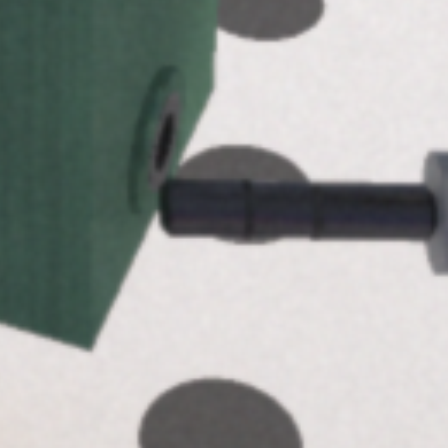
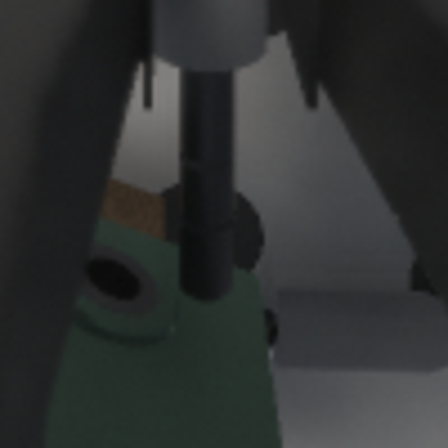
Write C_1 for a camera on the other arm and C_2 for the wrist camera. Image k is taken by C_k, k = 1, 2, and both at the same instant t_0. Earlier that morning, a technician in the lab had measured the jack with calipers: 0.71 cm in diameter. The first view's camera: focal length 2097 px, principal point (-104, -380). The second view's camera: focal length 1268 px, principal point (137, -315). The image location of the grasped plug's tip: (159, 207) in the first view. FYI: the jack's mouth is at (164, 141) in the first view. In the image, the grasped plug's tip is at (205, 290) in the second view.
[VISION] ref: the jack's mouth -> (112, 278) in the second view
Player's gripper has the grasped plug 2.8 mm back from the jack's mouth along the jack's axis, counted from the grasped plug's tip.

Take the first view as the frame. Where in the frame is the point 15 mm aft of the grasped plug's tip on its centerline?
(296, 210)
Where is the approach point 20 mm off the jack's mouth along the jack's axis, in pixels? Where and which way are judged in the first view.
(336, 187)
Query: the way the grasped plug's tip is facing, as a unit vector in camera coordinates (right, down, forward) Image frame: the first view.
[-1.00, -0.01, 0.04]
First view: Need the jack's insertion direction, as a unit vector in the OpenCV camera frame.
[-0.91, -0.16, 0.38]
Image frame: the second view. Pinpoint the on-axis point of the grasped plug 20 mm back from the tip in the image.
(207, 129)
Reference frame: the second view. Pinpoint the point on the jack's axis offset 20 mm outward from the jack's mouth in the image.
(177, 130)
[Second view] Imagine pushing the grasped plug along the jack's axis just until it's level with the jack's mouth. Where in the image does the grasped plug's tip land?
(196, 310)
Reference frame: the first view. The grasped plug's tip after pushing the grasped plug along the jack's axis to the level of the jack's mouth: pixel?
(135, 200)
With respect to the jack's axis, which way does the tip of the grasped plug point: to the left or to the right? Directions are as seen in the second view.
right
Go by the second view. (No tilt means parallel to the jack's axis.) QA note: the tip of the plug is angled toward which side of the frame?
Right
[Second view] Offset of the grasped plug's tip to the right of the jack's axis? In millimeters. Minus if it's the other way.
+10
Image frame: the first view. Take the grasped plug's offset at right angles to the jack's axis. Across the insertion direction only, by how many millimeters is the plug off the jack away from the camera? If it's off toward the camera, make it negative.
-8 mm
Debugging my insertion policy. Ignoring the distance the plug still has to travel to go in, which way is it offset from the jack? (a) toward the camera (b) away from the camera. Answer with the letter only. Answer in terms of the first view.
a
